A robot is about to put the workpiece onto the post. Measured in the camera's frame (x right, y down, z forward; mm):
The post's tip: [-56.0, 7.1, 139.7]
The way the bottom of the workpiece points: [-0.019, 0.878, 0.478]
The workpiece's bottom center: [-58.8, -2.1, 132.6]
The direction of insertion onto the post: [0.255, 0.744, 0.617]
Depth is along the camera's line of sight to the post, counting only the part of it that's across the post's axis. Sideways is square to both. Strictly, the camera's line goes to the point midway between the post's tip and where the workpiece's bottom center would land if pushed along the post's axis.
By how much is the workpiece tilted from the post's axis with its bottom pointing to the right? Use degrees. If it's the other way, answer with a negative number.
-19
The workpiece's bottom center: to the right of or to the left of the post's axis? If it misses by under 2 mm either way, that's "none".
none
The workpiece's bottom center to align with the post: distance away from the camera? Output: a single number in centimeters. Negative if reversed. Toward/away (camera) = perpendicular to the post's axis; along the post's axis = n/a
0.0
